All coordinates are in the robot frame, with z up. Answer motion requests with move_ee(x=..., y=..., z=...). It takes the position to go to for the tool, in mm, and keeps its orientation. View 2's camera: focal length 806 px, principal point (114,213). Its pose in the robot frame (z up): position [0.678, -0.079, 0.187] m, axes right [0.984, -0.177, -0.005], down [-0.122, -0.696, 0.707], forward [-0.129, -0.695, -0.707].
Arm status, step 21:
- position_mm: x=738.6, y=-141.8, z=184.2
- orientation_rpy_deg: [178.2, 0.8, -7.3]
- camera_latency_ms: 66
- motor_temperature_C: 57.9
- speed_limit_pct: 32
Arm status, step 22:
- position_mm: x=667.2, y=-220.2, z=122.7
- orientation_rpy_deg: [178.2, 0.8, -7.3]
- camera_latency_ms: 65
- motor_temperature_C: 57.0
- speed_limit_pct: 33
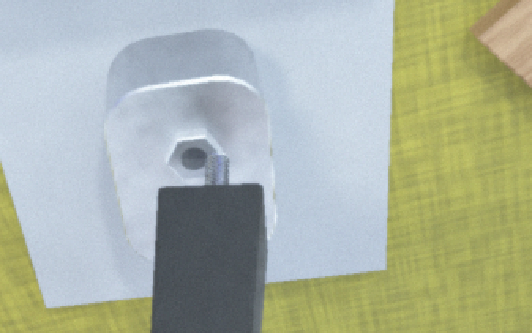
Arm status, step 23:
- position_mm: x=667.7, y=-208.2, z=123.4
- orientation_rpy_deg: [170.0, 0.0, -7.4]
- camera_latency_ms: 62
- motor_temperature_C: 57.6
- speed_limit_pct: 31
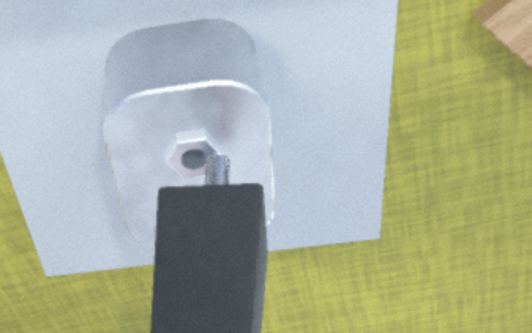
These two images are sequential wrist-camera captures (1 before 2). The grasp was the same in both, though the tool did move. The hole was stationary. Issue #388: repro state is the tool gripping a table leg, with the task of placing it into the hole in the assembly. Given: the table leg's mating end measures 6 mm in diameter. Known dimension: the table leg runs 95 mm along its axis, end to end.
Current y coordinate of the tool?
-208.2
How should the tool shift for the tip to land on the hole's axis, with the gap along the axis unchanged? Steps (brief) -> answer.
Now at x=667.7, y=-208.2, z=123.4
Move by x=-5.8, y=1.1, z=0.0
x: 667.7 - 5.8 = 661.9
y: -208.2 + 1.1 = -207.1
z: 123.4 + 0.0 = 123.4
Final answer: move_ee(x=661.9, y=-207.1, z=123.4)
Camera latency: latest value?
62 ms
